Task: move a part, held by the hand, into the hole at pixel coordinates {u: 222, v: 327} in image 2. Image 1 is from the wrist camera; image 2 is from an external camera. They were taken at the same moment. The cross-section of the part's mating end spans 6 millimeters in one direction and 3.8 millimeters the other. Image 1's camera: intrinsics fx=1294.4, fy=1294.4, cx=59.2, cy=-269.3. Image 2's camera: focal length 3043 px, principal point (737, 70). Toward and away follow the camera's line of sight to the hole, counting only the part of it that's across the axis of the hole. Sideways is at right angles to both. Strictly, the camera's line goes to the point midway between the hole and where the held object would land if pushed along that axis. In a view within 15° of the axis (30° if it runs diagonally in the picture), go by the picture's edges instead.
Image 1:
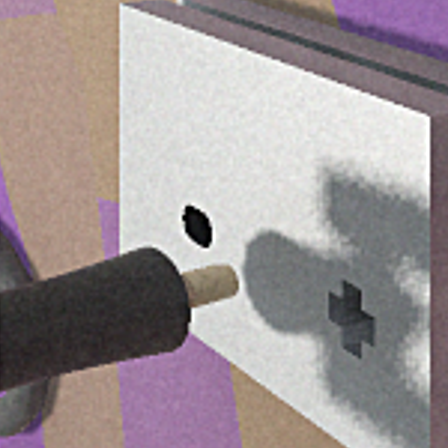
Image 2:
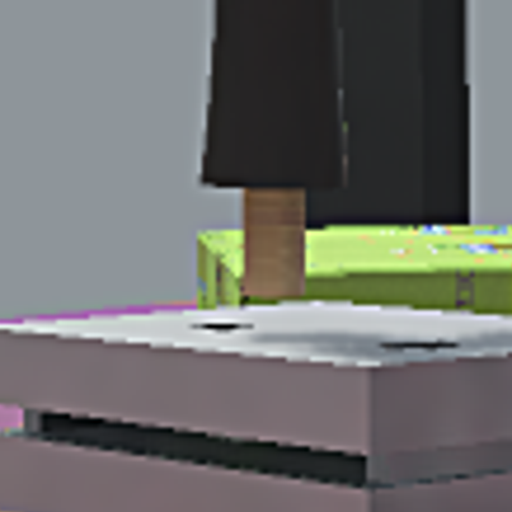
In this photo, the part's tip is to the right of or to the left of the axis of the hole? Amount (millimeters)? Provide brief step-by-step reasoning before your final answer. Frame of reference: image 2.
Tip at (272, 295), hole at (222, 327)
Gap along the axis ≈ 3.6 mm
Pushed straight in, it lands at (273, 335)
Its miss has a component of 50.5 px to the right
Scale that way ≈ 11.06 px/mm
Offset = 50.5 / 11.06 = 4.6 mm
Answer: right, 4.6 mm
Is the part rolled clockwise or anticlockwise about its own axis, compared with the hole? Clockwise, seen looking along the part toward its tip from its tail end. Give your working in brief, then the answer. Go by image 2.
Across its tip, its midline runs from (245, 293) to (300, 297)
Matched to the hole, that would run from (253, 292) to (292, 298)
So it's rolled about 21° anticlockwise
Answer: anticlockwise
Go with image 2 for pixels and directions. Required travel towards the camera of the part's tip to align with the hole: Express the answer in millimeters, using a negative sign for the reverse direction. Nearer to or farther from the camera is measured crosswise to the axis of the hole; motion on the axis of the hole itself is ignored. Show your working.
Image 2: tip at (272, 295), hole at (222, 327)
Image 1: tip at (224, 280), hole at (197, 226)
Let g be the gap along the axis, d the offset away from image 2's camera, and s the offset to the right in image 2
s ≈ 4.6 mm
In image 2 it looks 2.8 mm out along the axis: 1.0 g + 0.08 d = 2.8
In image 1 it looks 6.5 mm across the axis (down is positive): -0.86 d - 0.51 s = 6.5
Solving: g = 3.6 mm, d = -10.3 mm
Answer: -10.3
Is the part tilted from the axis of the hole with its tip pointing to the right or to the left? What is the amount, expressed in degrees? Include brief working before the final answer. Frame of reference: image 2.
Tip at (272, 295)
20 mm back along its center line: (275, 73)
If it were straight, that would be at (270, 73)
The difference has a component of 5.2 px to the right
At about 11.24 px/mm, that's 5.2 / 11.24 = 0.5 mm
Its tail end leans asin(0.5 / 20) = 1° that way, so its tip points to the left
Answer: left, 1°
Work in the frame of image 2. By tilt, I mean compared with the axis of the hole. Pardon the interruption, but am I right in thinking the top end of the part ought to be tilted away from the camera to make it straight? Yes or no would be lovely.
Yes
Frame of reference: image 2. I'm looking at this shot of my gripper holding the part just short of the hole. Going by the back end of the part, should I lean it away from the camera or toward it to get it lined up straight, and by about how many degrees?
Away from the camera, 2°
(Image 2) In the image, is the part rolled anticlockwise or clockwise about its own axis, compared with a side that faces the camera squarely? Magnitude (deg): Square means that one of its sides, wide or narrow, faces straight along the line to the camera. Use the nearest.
Unclear from this view: probably between 53° clockwise and 20° clockwise. A closer look or another angle would help.
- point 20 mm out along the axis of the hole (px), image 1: (59, 256)
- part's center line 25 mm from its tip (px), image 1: (42, 329)
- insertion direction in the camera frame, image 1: [0.88, 0.00, 0.47]
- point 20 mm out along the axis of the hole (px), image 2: (220, 112)
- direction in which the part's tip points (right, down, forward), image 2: [-0.02, 1.00, 0.03]
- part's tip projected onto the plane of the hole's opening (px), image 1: (249, 274)
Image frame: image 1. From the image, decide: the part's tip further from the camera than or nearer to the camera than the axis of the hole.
nearer
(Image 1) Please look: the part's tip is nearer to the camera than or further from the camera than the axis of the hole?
nearer
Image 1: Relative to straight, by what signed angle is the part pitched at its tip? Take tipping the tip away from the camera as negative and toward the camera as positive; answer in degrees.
-2°
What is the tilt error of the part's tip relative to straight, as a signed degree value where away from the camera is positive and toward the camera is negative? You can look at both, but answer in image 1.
+2°
